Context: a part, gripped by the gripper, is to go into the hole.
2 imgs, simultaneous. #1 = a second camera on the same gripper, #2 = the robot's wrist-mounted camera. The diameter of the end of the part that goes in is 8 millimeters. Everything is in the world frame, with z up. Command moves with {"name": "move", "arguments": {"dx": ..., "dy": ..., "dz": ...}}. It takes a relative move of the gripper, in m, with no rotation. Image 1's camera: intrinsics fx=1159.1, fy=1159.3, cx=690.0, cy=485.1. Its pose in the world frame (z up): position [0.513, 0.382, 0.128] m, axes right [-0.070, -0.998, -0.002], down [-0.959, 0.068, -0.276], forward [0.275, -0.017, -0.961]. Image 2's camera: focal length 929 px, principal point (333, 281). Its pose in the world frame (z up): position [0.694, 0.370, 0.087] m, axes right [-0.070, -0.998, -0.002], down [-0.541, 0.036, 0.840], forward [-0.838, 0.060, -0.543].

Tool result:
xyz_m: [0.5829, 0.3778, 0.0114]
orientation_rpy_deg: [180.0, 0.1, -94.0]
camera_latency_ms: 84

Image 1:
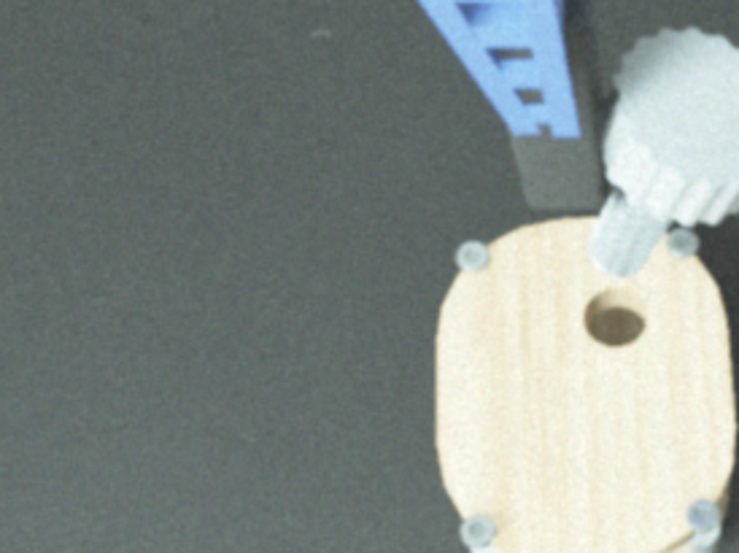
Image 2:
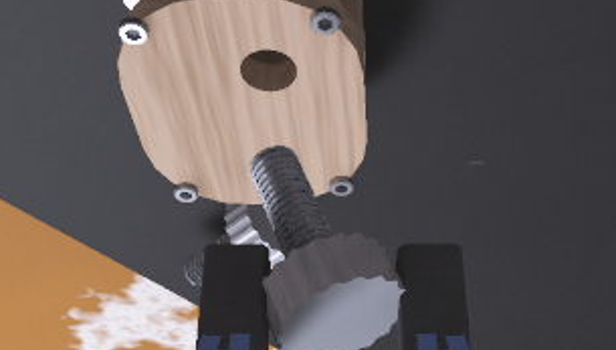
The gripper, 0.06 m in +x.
{"name": "move", "arguments": {"dx": 0.0600, "dy": 0.0000, "dz": 0.0000}}
